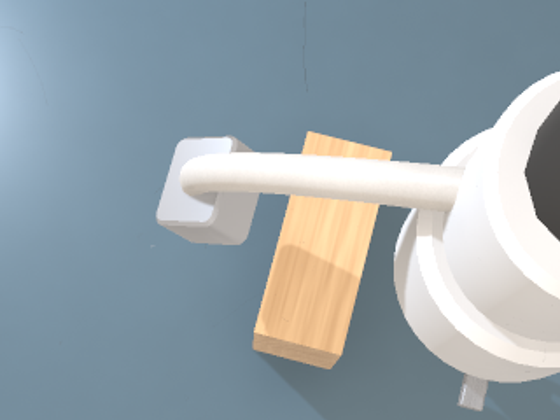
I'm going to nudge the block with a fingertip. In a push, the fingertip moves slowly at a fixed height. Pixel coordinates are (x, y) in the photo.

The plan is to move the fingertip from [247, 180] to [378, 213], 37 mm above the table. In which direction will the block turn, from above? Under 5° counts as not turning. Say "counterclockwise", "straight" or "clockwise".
clockwise
